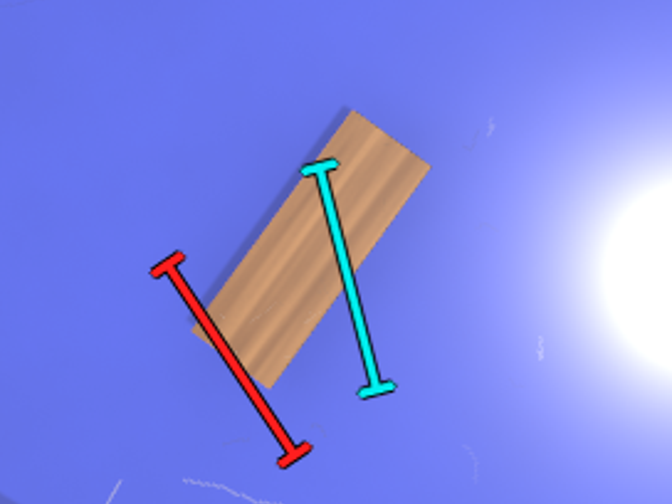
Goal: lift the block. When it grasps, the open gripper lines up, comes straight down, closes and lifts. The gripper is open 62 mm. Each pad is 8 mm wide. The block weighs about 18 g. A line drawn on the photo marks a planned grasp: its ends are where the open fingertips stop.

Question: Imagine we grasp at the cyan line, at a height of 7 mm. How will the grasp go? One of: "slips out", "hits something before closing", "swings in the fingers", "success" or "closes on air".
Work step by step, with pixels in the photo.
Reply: Open fingertips: [319, 167] and [376, 389]
Way in: a finger hits the block at [309, 169].
Answer: hits something before closing
